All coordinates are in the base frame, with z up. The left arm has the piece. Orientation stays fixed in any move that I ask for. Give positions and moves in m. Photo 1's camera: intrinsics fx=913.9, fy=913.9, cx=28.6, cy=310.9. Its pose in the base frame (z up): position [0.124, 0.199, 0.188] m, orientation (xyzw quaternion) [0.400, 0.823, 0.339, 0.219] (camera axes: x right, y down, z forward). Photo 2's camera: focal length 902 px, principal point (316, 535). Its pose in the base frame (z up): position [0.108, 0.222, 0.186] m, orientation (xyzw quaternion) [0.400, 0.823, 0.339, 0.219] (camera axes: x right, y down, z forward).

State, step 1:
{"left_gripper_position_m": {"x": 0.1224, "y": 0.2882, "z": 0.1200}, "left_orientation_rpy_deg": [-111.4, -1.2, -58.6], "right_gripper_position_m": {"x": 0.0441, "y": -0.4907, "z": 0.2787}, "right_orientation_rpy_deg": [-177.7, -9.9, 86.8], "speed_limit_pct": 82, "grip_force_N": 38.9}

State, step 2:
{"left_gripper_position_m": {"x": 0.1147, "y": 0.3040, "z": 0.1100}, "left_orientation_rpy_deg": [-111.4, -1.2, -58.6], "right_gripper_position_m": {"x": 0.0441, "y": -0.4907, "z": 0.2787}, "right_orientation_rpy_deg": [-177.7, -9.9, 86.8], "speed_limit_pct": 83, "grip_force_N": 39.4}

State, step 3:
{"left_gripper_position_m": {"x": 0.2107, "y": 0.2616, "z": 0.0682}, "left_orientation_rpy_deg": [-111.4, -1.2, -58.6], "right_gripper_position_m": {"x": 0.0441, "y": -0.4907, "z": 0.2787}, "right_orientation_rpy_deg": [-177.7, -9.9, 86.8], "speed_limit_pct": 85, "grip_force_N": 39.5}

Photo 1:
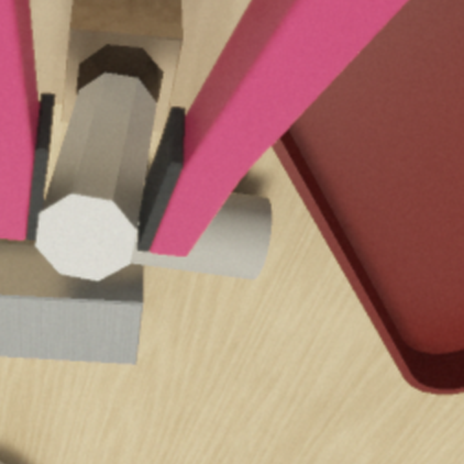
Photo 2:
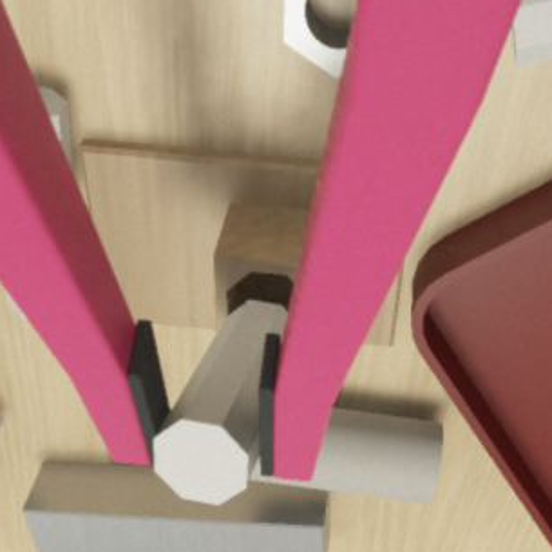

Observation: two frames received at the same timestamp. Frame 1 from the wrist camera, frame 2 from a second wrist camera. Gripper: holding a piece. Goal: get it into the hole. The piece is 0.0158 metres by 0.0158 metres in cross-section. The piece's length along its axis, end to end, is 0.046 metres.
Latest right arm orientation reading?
[-177.7, -9.9, 86.8]
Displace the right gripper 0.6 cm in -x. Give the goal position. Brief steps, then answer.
Now at {"x": 0.0441, "y": -0.4907, "z": 0.2787}
Move by {"x": -0.0060, "y": 0.0000, "z": 0.0000}
x: 0.0441 - 0.0060 = 0.0381
y: -0.4907 + 0.0000 = -0.4907
z: 0.2787 + 0.0000 = 0.2787
Answer: {"x": 0.0381, "y": -0.4907, "z": 0.2787}
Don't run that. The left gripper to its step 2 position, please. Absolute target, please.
{"x": 0.1147, "y": 0.3040, "z": 0.1100}
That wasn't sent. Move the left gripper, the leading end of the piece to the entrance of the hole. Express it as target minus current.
{"x": -0.0028, "y": -0.0015, "z": -0.0055}
